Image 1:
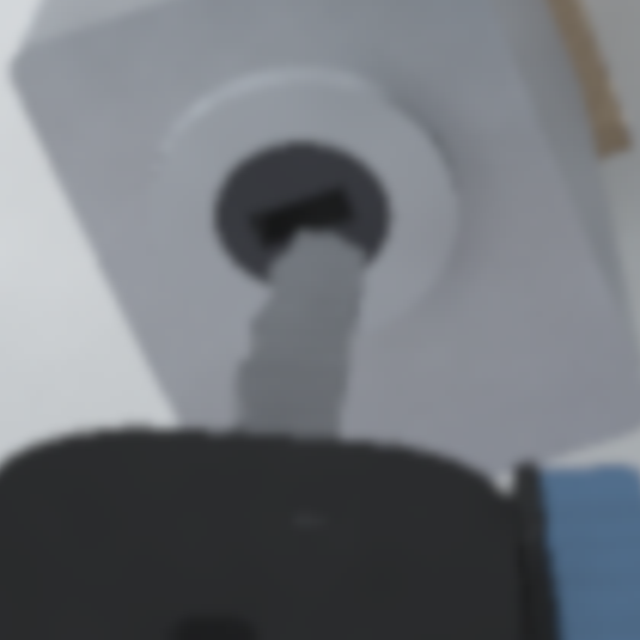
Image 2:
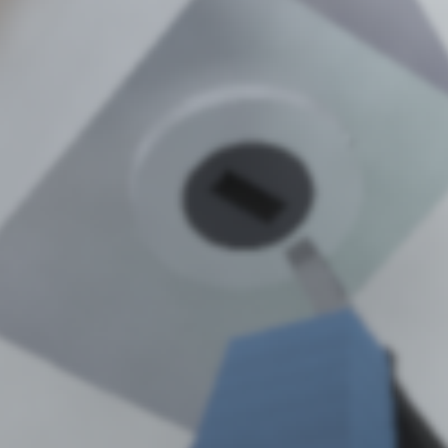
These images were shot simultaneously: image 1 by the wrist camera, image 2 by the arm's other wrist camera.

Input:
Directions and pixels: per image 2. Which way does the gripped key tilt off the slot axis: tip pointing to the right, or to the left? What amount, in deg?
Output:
left, 6°

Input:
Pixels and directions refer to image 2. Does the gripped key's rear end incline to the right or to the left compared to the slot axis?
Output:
right

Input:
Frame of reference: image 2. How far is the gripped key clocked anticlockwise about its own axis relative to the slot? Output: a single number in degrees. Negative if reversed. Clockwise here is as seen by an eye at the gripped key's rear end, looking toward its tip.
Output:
-23

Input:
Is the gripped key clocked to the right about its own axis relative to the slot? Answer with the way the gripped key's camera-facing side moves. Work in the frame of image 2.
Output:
yes

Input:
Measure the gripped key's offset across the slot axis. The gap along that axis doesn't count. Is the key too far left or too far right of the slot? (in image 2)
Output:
right

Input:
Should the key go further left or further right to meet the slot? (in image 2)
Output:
left

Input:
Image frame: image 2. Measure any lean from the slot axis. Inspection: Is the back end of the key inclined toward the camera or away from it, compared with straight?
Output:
The back end is inclined 5° toward the camera.
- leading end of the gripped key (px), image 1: (314, 250)
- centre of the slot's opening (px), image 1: (302, 217)
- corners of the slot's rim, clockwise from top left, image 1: (246, 215), (343, 184), (358, 219), (262, 249)
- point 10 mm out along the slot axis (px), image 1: (297, 284)
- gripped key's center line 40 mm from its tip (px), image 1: (245, 539)
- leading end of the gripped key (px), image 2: (301, 250)
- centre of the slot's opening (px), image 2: (248, 197)
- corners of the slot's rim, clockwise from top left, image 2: (227, 168), (288, 203), (269, 225), (207, 190)
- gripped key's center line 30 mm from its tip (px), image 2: (406, 432)
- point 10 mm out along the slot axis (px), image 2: (264, 255)
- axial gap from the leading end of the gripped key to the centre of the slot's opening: 10.5 mm
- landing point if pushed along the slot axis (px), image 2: (282, 190)
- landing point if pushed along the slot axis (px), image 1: (318, 181)

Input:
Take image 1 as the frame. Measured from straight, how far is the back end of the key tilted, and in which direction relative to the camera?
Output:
7°, toward the camera

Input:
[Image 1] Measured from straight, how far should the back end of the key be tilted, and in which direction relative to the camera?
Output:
7°, away from the camera
